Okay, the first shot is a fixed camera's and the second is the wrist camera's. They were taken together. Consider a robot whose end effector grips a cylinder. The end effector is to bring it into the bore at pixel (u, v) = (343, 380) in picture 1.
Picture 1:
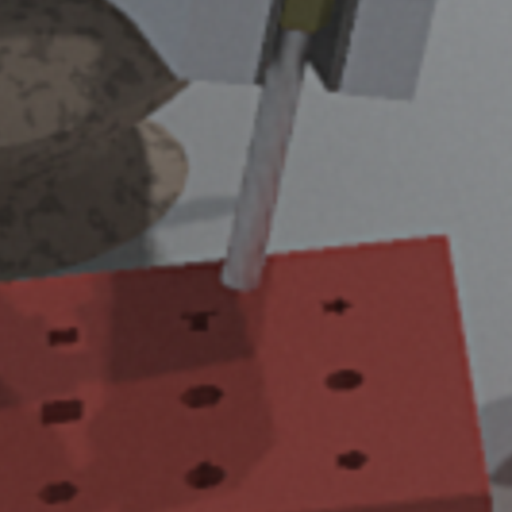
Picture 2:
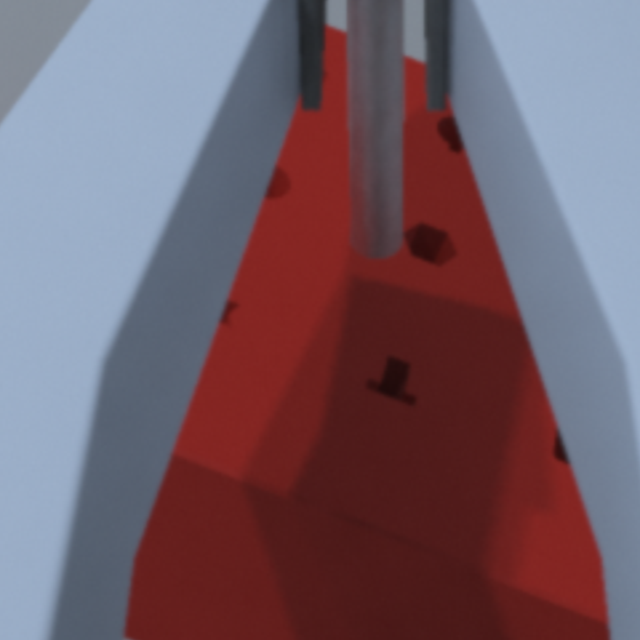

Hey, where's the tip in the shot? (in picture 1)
[239, 283]
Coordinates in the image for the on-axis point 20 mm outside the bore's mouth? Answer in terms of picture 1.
[328, 243]
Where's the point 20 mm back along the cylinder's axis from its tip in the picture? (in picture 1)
[270, 142]
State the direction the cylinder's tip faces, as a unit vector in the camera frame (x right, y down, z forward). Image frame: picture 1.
[-0.20, 0.88, 0.43]
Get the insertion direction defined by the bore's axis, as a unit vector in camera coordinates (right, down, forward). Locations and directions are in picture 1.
[0.10, 0.85, 0.52]
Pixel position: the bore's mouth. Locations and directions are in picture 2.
[266, 179]
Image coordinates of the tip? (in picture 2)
[376, 241]
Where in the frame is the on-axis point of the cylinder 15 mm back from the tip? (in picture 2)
[375, 121]
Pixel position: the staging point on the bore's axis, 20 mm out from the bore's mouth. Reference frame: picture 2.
[322, 33]
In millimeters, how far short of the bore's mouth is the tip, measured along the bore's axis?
8.8 mm
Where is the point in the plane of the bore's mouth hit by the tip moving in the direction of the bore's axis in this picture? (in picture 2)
[348, 304]
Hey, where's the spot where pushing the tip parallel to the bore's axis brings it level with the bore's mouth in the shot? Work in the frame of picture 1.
[247, 341]
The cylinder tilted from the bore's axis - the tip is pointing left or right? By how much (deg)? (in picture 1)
18° left
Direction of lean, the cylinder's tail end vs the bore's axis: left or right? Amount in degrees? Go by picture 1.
18° right
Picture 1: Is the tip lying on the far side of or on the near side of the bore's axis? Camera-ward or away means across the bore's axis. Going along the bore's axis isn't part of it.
Far side
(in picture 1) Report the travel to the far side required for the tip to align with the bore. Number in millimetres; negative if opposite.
-12.6
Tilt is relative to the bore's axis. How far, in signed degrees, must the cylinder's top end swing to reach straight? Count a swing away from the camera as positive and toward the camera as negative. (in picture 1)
-4°
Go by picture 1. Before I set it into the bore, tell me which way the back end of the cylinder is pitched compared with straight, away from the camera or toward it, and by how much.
Away from the camera by 4°
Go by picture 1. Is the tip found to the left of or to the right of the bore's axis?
Left
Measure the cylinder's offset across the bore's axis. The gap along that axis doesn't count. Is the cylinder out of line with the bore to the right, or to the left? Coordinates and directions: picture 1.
left
